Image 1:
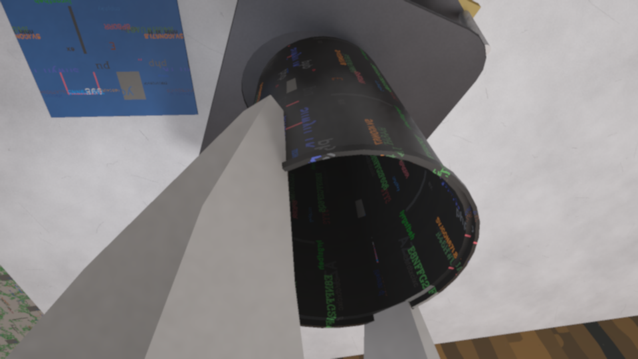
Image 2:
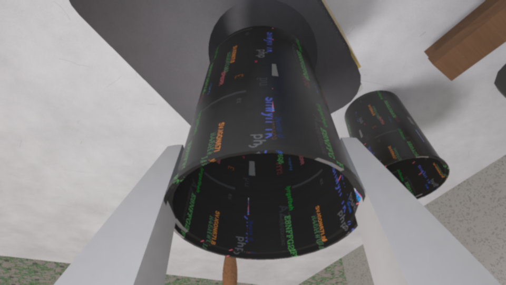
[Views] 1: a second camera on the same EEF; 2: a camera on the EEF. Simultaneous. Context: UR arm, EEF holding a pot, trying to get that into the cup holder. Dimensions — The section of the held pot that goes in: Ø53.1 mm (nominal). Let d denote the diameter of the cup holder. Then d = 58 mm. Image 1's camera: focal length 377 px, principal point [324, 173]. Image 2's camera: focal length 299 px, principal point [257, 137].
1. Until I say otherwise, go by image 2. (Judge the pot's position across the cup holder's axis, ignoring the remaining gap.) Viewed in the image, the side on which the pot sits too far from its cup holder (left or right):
Right
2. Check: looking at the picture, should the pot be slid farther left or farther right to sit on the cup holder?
Farther left
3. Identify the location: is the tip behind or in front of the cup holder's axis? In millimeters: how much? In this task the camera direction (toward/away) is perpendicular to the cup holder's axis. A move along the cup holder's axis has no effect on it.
6.1 mm behind
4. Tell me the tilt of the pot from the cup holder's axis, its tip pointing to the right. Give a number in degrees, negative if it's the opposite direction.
-7.2
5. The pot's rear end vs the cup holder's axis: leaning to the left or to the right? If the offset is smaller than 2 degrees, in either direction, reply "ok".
Right
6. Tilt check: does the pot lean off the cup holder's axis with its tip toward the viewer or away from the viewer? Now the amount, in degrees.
7.5 degrees toward
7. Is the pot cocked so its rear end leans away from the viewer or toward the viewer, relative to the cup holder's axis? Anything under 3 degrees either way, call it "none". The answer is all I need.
Away
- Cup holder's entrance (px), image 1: [308, 93]
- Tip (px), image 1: [320, 100]
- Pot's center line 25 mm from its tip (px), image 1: [326, 132]
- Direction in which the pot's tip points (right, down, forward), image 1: [-0.09, -0.62, 0.78]
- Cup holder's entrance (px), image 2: [262, 57]
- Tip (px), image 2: [260, 75]
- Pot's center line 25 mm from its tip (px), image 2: [261, 105]
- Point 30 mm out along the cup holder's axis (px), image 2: [256, 81]
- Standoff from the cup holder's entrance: 9.3 mm
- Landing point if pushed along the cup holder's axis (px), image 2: [262, 68]
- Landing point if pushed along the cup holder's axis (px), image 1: [320, 87]
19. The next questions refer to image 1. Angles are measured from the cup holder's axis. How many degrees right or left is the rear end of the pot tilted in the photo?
4.4° right.
